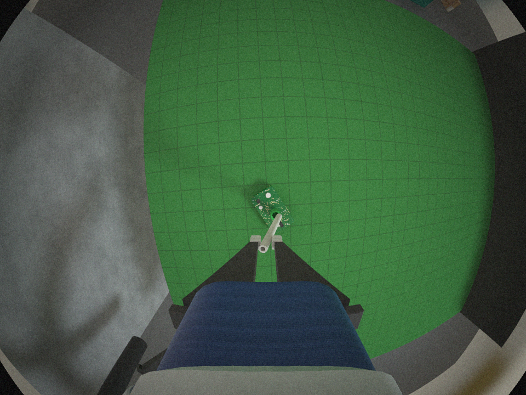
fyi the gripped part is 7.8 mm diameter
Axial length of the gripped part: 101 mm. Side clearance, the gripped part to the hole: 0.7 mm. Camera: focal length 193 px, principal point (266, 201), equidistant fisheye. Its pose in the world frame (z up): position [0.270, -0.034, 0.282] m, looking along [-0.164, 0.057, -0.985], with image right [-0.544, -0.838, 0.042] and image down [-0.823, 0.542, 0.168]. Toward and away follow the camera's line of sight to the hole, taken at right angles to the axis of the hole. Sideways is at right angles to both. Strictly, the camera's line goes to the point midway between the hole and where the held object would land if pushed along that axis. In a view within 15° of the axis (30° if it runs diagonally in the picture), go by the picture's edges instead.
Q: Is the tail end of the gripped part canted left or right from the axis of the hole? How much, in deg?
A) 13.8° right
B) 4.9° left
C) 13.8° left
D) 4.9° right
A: C

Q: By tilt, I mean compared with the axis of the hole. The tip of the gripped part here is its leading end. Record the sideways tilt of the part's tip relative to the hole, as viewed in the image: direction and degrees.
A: Right, 13.8°
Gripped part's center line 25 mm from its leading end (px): (276, 221)

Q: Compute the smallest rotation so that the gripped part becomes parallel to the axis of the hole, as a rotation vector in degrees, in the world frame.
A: [13, -6, 0]
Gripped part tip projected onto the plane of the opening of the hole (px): (278, 215)

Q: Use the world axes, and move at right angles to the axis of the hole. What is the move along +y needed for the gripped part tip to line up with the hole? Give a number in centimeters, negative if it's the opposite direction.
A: 0.34
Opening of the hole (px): (275, 215)
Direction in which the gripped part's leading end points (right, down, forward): [0.20, -0.20, 0.96]
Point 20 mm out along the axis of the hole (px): (277, 219)

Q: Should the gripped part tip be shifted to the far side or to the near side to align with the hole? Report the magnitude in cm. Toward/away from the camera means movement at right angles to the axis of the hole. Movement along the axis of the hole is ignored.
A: 0.19 cm to the near side
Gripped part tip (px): (279, 216)

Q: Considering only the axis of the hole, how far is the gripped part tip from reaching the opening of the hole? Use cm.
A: Hard to tell from nearly end-on: probably 0.00 to 1.30 cm. A look from the side would settle it.
